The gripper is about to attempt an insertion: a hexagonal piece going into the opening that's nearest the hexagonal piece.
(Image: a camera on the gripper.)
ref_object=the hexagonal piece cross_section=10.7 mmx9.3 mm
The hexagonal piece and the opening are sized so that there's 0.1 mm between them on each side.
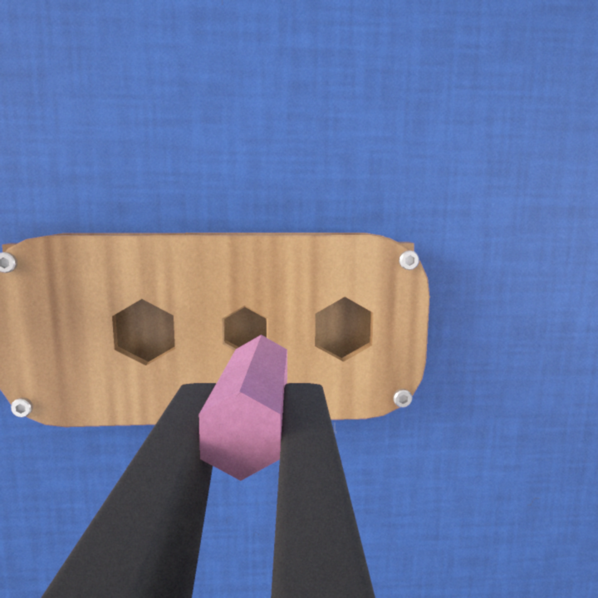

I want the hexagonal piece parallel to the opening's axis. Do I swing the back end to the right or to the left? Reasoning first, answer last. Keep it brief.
Leading end at [261, 363]
30 mm back along its center line: [243, 425]
If it were straight, that would be at [260, 442]
The difference has a component of 18.3 px to the left
At about 8.19 px/mm, that's 18.3 / 8.19 = 2.2 mm
Its back end leans asin(2.2 / 30) = 4° that way, so its leading end points to the right
Answer: Right
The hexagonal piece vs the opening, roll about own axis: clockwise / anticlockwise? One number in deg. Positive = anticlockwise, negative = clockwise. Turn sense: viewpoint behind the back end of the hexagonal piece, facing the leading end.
0
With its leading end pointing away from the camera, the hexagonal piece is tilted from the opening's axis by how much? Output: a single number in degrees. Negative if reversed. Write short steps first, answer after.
If it were straight, the hexagonal piece would be seen about 19° from end-on
It's seen about 15° from end-on
Its back end leans 19 - 15 = 4° nearer to the camera, so its leading end points further from the camera
Answer: +4
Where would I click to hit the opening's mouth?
[245, 331]
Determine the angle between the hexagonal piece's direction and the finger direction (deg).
19°
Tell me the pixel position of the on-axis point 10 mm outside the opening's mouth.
[243, 343]
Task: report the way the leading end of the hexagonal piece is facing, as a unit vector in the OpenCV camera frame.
[0.00, -0.12, 0.99]
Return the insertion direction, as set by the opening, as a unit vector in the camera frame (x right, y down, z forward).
[-0.07, -0.20, 0.98]
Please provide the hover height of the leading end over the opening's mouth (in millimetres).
22.8 mm
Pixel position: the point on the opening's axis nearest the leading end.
[240, 363]
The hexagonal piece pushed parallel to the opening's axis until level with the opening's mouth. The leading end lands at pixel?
[262, 331]
